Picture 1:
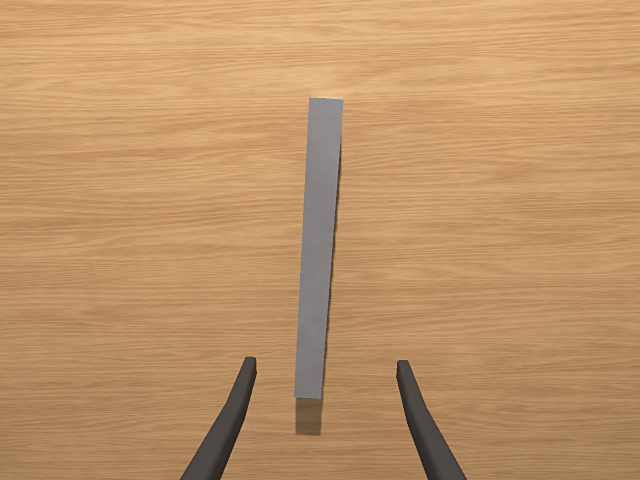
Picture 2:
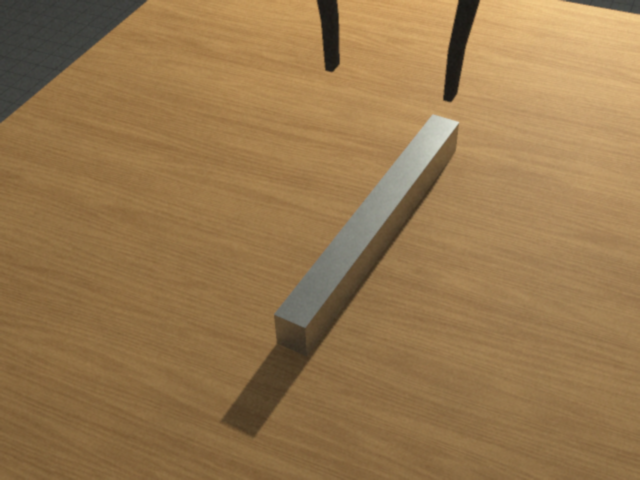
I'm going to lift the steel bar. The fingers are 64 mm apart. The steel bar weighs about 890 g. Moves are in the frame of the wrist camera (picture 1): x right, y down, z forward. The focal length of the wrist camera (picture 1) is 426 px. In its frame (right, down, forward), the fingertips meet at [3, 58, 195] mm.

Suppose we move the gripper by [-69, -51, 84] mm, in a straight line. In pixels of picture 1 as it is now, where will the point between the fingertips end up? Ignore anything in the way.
[219, 251]

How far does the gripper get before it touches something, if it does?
All the way

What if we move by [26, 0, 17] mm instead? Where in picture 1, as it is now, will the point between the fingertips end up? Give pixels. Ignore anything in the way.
[377, 357]

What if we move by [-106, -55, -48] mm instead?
[19, 250]
